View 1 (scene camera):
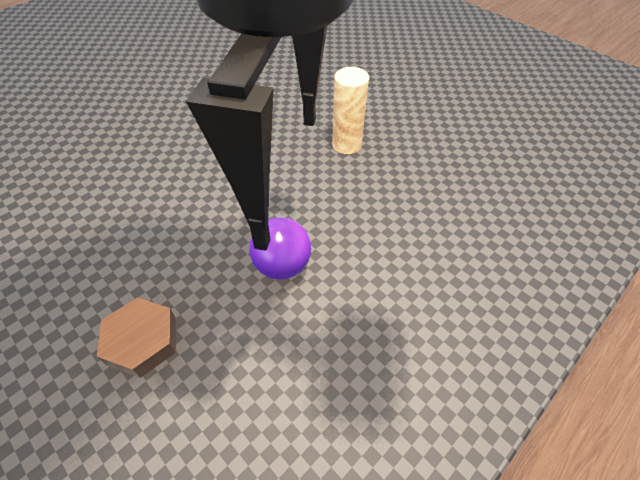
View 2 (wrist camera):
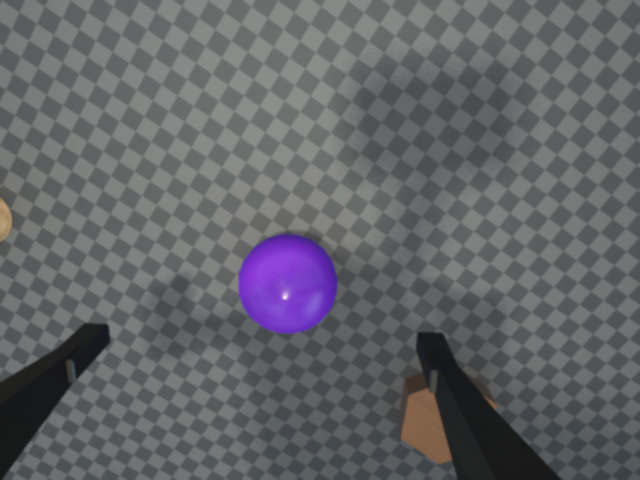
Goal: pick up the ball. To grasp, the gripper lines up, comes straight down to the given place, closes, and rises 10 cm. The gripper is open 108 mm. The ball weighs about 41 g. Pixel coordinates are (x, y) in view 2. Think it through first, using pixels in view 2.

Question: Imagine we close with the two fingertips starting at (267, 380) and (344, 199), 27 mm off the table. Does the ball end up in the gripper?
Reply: Way in: clear.
The fingers overlap it by 23 mm from their tips.
Width at the pads: 48 mm
Once gripped, the pads press on it about 20° from head-on.
Weight: about 41 g
Center of mass: (288, 283), 10 mm horizontally from the middle of where it's gripped
The pads can hold that.
Answer: Yes.
